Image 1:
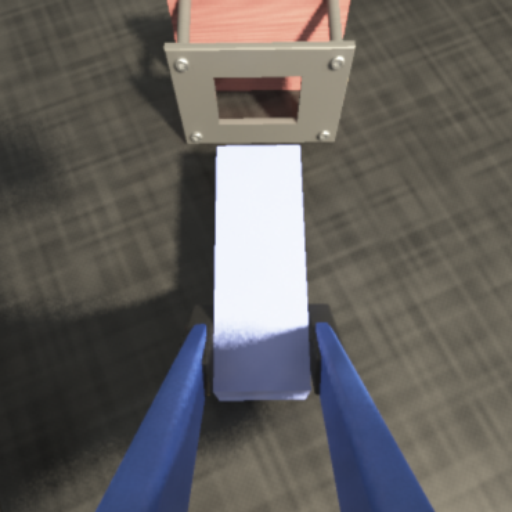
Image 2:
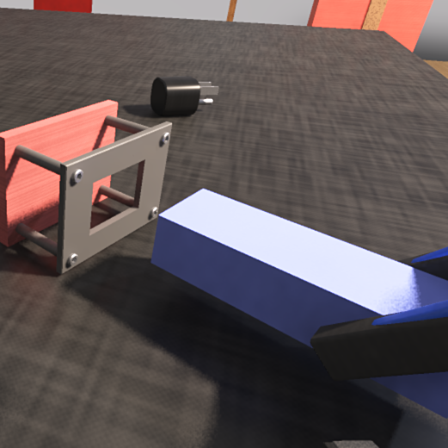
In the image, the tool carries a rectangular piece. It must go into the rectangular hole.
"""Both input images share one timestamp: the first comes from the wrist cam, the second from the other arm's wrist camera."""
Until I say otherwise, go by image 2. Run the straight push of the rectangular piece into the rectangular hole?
Yes. It's lined up and straight, so guide it straight in.
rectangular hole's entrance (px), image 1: [257, 102]
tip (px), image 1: [258, 164]
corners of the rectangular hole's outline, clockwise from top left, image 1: [212, 77], [302, 76], [297, 123], [219, 124]
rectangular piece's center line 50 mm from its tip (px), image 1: [260, 282]
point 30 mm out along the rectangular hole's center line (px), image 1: [258, 164]
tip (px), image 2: [177, 224]
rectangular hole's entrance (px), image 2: [117, 196]
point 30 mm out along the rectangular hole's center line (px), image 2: [179, 223]
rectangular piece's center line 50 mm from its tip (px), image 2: [313, 285]
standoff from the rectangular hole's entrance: 29.3 mm
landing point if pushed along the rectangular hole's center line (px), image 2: [117, 198]
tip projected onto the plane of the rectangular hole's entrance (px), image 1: [257, 103]

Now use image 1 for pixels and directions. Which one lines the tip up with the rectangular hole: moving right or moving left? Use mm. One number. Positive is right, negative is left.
0.0
